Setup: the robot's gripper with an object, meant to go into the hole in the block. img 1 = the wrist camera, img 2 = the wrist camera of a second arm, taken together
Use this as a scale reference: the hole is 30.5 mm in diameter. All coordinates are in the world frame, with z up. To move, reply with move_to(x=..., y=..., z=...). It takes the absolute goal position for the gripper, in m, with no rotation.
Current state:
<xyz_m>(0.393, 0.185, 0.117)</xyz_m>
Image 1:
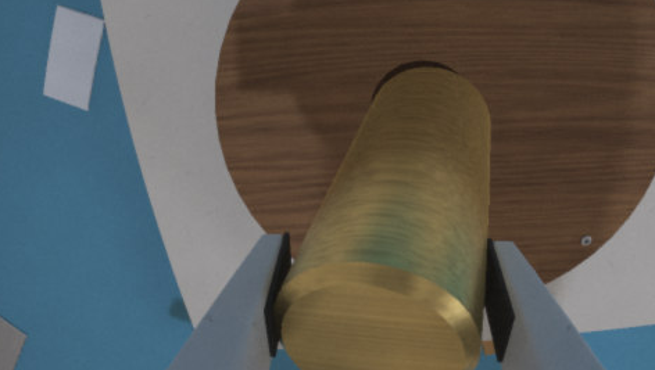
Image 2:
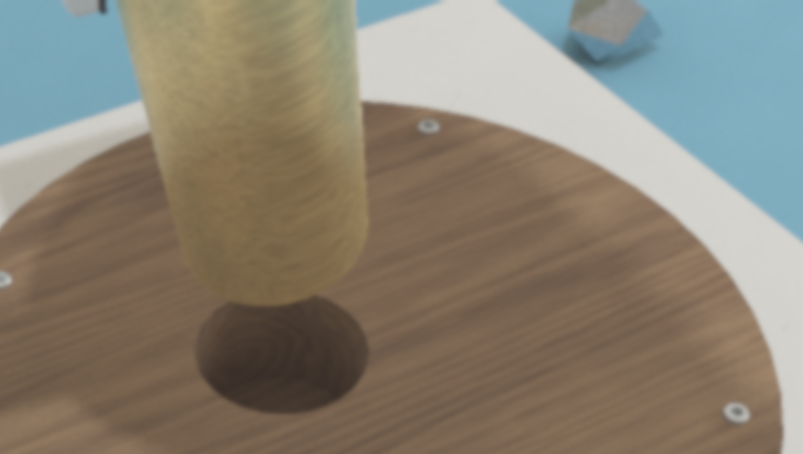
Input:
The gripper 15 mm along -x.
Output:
move_to(x=0.378, y=0.185, z=0.117)
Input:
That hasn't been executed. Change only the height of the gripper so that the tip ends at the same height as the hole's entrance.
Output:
move_to(x=0.393, y=0.185, z=0.096)
